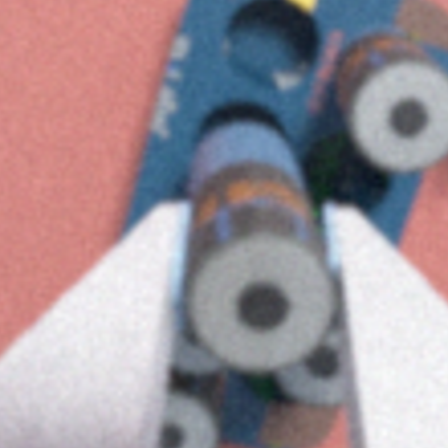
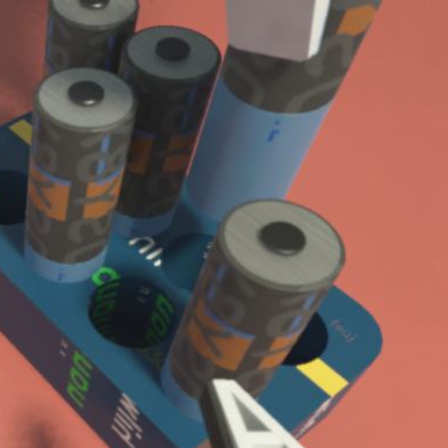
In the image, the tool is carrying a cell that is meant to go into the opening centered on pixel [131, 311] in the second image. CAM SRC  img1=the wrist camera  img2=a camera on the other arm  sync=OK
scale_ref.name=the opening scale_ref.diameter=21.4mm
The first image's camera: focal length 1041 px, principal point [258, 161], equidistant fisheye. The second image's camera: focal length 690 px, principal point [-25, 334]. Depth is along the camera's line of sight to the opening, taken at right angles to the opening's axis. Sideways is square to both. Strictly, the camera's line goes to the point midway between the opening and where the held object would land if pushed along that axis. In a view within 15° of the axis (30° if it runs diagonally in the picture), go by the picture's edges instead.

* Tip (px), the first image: [243, 174]
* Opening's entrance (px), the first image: [346, 176]
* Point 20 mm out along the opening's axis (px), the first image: [353, 201]
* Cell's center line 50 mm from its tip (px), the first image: [255, 256]
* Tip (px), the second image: [233, 190]
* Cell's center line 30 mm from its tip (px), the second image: [279, 75]
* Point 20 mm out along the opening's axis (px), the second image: [147, 257]
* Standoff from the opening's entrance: 26.3 mm
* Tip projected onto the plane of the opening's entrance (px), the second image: [203, 267]
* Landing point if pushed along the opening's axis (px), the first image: [245, 144]
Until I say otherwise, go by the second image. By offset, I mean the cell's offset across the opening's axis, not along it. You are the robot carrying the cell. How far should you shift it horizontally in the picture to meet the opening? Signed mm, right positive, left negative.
-12.7 mm
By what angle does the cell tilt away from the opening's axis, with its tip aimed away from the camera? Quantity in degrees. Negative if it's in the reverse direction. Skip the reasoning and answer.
+3
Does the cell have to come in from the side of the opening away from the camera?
Yes
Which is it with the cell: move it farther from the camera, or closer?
Move it closer to the camera, 20.4 mm.
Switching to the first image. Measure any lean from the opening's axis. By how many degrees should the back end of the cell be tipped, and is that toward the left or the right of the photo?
3°, toward the left.
